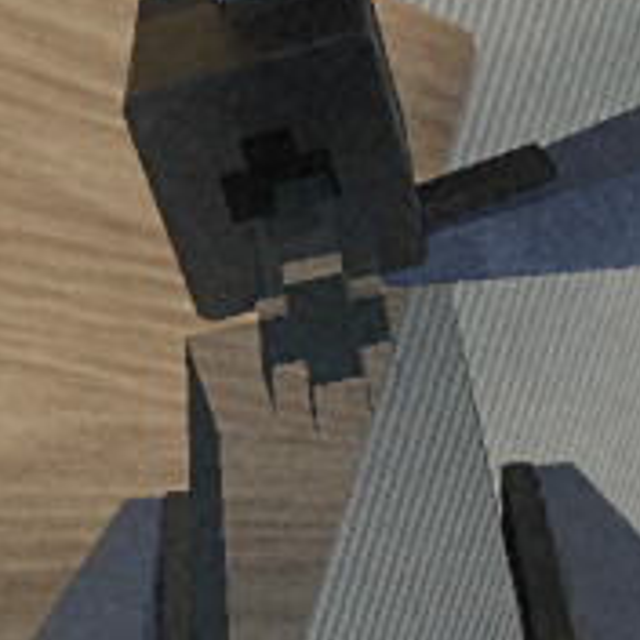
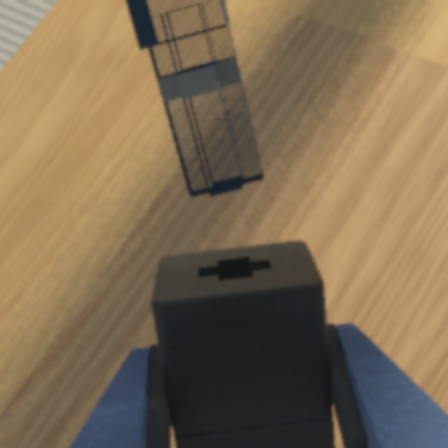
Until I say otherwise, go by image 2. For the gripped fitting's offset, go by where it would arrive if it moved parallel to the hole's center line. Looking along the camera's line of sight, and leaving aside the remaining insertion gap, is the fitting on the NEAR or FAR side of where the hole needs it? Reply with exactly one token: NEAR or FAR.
NEAR
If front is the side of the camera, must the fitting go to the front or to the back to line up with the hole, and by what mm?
To the back, 3.0 mm.
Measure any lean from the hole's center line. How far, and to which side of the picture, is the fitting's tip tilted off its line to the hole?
8° to the right
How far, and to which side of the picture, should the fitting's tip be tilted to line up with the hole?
8° to the left
